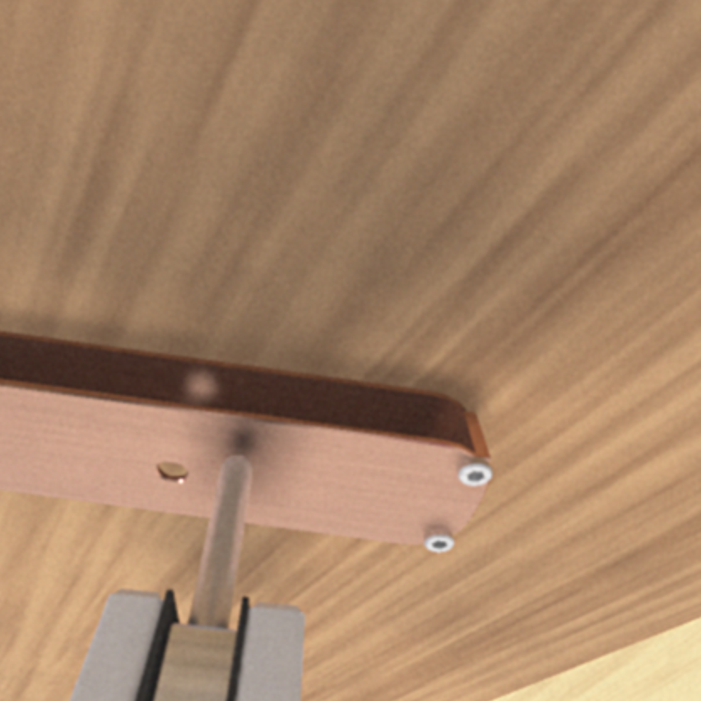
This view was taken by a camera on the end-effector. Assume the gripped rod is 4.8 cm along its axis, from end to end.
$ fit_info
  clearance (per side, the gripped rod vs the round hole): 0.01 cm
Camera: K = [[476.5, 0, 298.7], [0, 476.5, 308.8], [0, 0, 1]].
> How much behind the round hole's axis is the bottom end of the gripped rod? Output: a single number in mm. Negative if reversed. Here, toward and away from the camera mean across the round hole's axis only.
-12.5
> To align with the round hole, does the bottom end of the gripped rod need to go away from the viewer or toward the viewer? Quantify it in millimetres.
12.5 mm away
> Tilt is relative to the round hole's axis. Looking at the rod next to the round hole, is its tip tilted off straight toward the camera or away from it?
Its tip is tilted off toward the camera.
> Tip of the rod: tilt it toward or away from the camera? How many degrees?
Away, 1.6°
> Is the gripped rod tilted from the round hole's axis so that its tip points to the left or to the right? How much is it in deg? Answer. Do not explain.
1.4° left
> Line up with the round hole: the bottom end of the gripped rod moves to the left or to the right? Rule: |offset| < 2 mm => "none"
left
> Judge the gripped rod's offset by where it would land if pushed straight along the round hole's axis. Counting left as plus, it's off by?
-13.2 mm
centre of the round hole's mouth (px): [171, 472]
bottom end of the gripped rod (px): [238, 458]
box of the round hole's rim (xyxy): [156, 462, 186, 481]
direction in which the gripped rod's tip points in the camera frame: [0.05, -0.58, 0.81]
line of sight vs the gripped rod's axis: 53.9°
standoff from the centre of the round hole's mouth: 1.9 mm
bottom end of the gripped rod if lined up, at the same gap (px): [169, 479]
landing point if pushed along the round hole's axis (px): [240, 451]
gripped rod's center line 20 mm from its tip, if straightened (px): [219, 551]
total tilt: 2.1°
